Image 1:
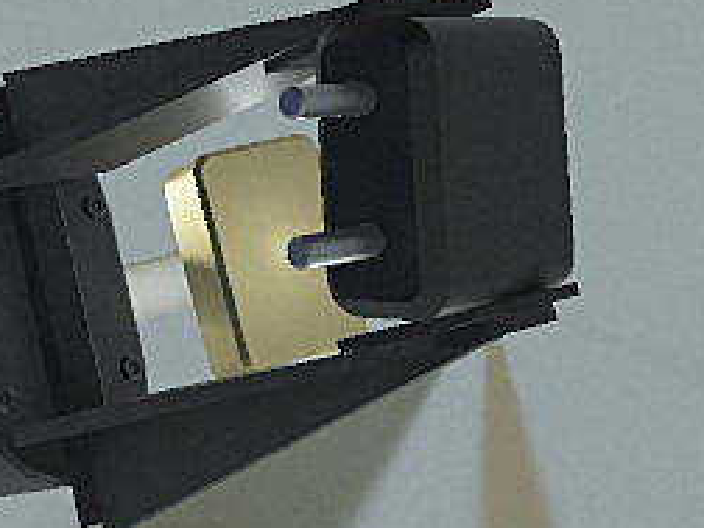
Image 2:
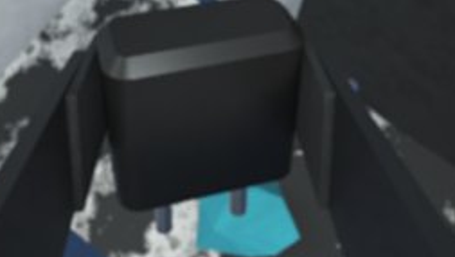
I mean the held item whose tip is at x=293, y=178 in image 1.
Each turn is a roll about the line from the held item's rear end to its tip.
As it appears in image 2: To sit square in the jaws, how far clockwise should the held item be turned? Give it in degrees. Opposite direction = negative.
14.7

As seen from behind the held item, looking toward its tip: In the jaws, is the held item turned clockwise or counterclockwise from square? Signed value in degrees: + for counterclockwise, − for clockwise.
14.7

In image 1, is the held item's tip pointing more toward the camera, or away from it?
Toward

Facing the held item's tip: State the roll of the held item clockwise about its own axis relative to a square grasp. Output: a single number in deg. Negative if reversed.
14.7
